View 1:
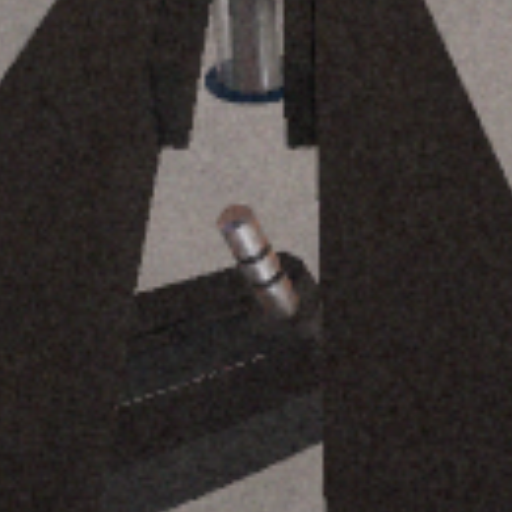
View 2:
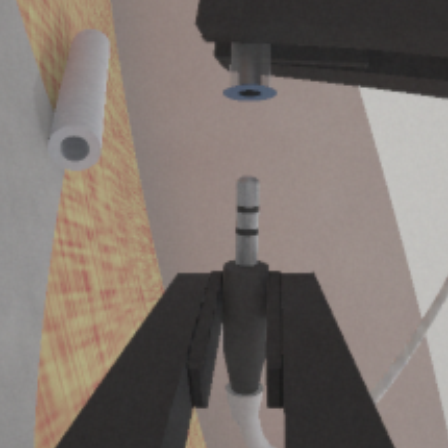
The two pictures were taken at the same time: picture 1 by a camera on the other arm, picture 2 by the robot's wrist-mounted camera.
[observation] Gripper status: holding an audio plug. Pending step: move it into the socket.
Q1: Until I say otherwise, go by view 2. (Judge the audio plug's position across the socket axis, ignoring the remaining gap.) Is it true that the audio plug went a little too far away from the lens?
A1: No
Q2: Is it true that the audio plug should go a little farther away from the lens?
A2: Yes
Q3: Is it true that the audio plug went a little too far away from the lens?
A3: No
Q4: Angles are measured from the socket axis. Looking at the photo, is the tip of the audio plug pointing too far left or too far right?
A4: It's pointing too far right.
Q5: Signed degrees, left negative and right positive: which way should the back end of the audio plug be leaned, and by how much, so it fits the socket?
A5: +2°
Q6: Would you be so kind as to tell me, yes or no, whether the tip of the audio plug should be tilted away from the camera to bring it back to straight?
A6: Yes
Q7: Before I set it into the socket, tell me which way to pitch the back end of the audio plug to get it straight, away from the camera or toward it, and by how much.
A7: Toward the camera by 17°
